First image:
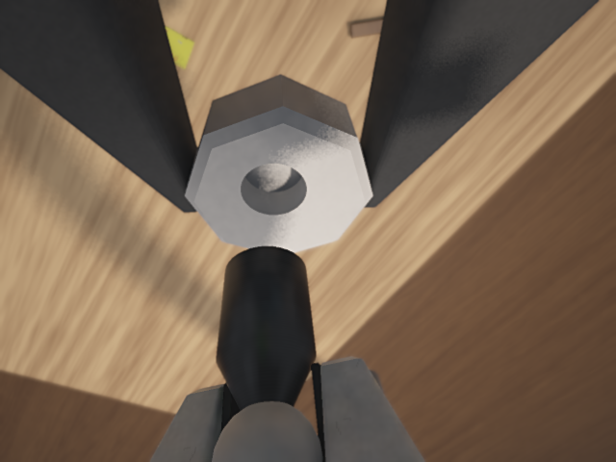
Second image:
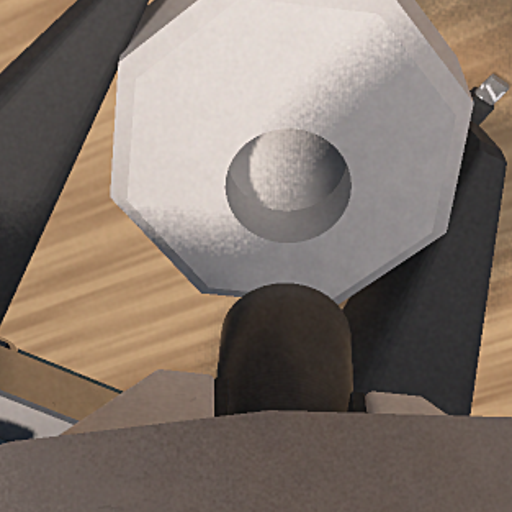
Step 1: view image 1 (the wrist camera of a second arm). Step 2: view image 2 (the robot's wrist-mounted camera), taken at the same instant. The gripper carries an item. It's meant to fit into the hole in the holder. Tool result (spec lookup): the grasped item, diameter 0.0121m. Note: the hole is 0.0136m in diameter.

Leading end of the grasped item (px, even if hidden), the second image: (285, 335)
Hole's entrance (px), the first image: (274, 191)
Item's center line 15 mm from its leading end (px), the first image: (267, 369)
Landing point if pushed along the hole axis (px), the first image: (266, 176)
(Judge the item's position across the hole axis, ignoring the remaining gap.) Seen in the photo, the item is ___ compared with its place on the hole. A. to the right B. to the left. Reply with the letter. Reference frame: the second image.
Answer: B
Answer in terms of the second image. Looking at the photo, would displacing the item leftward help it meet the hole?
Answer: No
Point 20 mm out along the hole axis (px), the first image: (275, 268)
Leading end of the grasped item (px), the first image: (266, 271)
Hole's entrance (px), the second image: (288, 187)
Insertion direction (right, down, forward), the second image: [-0.01, -0.51, 0.86]
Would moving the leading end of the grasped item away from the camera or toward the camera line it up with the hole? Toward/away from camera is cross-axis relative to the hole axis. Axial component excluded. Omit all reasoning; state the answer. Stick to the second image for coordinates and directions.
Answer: Toward
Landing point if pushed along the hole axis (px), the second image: (283, 220)
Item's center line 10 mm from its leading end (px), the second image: (283, 399)
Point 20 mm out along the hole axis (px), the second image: (291, 280)
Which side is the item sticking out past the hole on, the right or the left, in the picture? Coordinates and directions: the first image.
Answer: left
